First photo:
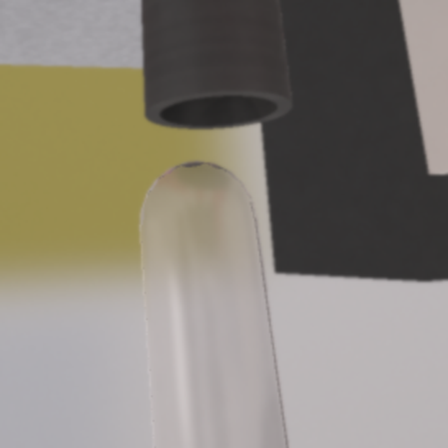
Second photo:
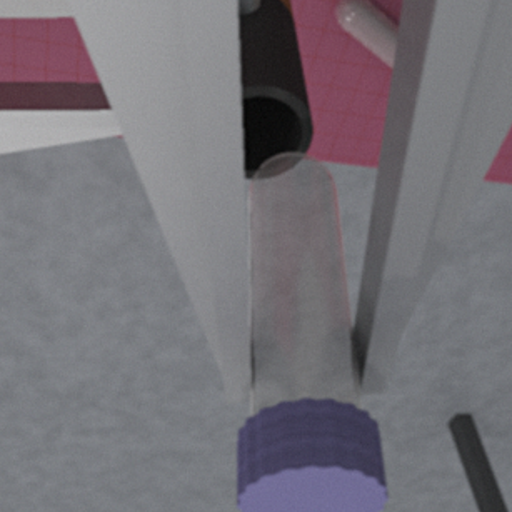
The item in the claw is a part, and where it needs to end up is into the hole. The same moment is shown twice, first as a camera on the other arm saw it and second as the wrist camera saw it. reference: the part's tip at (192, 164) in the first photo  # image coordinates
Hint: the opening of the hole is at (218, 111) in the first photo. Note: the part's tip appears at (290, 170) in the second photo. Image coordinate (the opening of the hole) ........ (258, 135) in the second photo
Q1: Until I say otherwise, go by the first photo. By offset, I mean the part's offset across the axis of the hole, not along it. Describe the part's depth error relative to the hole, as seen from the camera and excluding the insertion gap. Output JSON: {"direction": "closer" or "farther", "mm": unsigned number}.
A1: {"direction": "farther", "mm": 6.4}

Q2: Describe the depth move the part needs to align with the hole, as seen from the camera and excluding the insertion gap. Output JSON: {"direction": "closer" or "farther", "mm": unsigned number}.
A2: {"direction": "closer", "mm": 6.4}

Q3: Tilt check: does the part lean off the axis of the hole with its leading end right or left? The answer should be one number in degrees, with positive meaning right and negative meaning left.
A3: -3

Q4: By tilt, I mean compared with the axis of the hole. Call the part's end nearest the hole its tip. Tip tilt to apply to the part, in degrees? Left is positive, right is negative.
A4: -3°

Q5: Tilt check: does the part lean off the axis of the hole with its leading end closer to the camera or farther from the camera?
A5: farther

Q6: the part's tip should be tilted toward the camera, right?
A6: yes
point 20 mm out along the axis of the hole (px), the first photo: (227, 234)
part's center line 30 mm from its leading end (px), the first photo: (212, 357)
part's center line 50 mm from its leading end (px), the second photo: (301, 339)
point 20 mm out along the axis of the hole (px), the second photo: (265, 195)
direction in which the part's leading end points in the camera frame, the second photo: [-0.03, -0.83, 0.56]
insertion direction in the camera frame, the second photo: [-0.09, -0.85, 0.53]
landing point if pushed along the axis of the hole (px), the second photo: (287, 149)
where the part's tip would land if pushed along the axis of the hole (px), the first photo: (189, 122)

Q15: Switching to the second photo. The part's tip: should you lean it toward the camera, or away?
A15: toward

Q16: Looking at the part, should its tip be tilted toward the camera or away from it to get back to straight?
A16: toward
